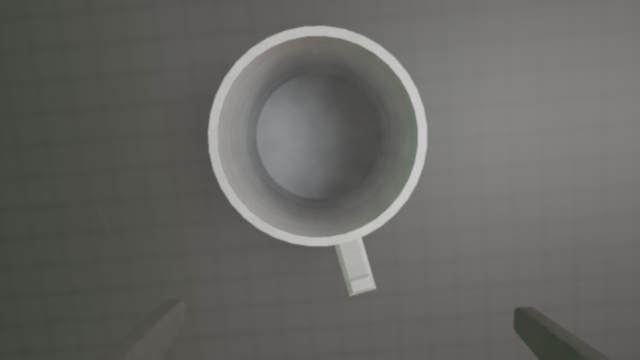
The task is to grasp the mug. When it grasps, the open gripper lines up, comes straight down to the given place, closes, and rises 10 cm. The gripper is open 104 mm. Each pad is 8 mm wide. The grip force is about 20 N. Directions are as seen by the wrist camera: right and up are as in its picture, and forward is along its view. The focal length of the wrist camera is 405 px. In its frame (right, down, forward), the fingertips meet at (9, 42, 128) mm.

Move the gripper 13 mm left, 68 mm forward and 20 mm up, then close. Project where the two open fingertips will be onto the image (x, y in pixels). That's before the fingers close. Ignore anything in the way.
(205, 223) and (420, 227)

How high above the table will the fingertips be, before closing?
63 mm

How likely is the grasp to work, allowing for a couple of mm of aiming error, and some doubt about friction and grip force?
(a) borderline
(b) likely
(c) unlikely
b
